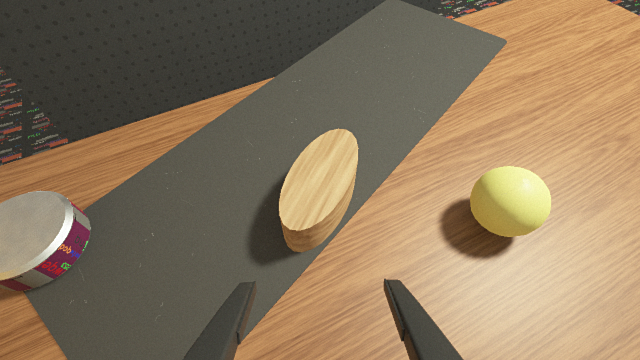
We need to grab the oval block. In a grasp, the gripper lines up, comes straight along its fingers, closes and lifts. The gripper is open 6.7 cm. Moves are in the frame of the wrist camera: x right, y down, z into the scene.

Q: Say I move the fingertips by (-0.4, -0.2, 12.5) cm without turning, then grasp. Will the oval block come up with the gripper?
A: No
